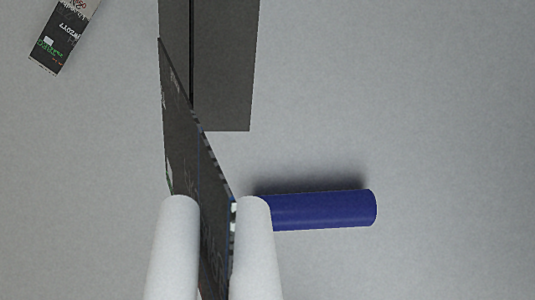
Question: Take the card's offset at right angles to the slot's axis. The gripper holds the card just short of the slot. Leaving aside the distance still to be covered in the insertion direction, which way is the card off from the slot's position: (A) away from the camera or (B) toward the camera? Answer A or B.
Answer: A
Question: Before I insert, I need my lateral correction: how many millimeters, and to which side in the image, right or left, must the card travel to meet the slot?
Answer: 8.1 mm, right
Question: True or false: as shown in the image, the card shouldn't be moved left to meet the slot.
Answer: True
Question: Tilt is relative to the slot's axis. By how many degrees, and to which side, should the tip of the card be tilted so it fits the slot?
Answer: 14° to the right
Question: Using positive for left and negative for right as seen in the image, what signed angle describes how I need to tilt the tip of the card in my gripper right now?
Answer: -14°
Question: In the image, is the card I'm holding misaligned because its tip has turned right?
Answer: No
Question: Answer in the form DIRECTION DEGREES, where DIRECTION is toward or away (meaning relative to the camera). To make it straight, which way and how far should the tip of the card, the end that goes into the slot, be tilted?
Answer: away 3
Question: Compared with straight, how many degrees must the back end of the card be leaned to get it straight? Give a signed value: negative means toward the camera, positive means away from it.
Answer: -3°
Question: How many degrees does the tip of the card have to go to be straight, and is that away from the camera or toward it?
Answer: 3°, away from the camera
